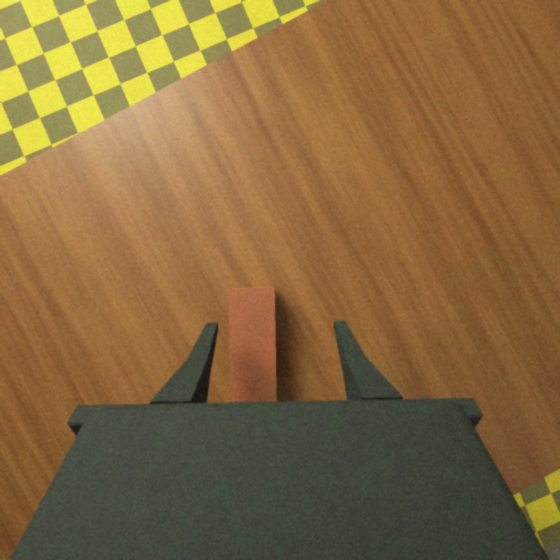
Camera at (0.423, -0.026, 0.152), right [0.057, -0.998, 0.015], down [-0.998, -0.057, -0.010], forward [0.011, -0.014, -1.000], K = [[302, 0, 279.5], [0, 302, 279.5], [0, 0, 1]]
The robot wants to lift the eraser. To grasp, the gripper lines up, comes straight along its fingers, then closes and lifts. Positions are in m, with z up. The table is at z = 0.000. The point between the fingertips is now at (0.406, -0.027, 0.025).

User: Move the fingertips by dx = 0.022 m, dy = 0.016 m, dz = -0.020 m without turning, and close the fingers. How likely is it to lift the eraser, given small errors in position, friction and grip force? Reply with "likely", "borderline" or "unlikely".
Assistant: borderline

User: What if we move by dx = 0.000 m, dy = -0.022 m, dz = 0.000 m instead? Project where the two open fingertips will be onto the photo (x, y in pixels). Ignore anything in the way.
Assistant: (268, 328) and (384, 326)

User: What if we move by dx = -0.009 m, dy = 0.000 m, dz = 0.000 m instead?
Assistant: (216, 347) and (332, 345)

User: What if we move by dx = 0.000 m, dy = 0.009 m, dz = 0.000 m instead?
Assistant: (195, 324) and (312, 322)
